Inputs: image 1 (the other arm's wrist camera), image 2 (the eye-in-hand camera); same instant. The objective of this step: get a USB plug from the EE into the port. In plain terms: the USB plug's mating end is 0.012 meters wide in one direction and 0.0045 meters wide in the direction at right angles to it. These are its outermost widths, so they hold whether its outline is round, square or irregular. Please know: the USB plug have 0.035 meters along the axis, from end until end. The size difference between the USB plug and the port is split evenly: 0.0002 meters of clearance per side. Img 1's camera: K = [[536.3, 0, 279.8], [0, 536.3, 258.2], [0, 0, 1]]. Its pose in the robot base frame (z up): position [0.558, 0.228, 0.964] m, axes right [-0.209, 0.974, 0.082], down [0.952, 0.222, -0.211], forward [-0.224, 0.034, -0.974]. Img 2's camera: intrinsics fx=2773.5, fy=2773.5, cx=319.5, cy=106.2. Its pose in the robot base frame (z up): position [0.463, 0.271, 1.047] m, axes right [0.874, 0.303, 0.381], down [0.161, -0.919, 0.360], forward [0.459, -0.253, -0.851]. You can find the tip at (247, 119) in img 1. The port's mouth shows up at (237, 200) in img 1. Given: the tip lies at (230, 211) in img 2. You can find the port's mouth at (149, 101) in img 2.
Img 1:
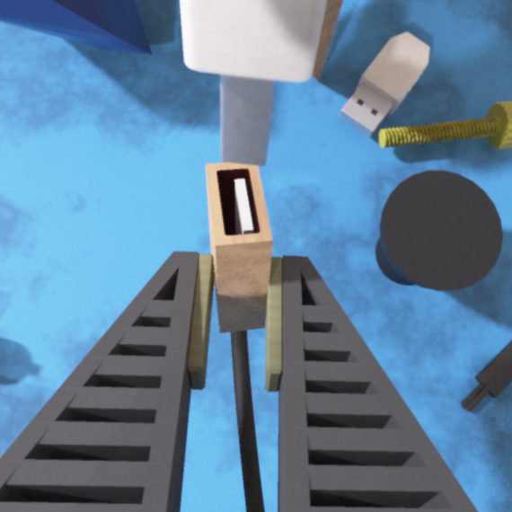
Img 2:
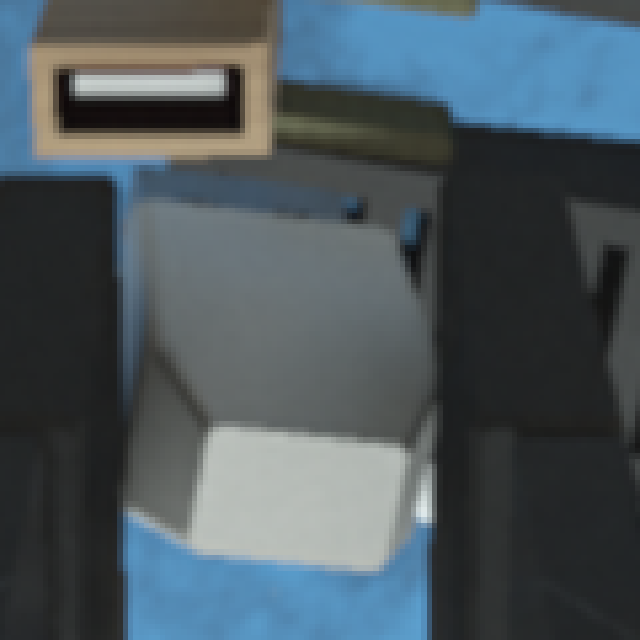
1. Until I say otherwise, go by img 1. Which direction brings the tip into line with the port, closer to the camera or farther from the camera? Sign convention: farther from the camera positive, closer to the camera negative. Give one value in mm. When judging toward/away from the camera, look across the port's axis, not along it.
6.1
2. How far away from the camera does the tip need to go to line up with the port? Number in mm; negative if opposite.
6.1
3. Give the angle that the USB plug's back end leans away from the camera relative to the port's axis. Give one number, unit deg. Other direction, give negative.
-8
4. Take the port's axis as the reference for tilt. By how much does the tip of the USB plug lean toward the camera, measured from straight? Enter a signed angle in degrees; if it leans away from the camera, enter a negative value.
-8°
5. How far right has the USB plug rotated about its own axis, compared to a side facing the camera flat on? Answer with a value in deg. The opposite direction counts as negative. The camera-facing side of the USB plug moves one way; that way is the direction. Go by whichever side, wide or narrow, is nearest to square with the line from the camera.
-2
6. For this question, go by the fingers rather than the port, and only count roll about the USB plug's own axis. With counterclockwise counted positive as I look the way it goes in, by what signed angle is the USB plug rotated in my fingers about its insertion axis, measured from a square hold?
-10°
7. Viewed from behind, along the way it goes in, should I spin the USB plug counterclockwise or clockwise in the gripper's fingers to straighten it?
counterclockwise
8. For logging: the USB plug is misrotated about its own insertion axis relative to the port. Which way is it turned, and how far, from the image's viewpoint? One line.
clockwise 12 degrees
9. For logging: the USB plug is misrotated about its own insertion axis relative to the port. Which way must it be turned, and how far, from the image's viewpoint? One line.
counterclockwise 12 degrees
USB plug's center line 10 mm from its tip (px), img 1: (252, 40)
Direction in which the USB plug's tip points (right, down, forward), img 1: [-0.10, 0.47, 0.88]
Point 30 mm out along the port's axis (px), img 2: (104, 296)
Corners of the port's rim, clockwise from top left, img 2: (51, 66), (244, 64), (246, 135), (55, 137)
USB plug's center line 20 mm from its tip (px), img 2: (264, 359)
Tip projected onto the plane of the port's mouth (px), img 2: (246, 95)
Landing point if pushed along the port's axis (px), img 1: (245, 234)
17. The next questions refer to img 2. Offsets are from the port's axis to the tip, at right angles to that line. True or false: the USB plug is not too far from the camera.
True
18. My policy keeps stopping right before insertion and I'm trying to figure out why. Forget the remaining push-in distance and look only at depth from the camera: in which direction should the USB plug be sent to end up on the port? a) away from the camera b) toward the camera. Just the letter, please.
a
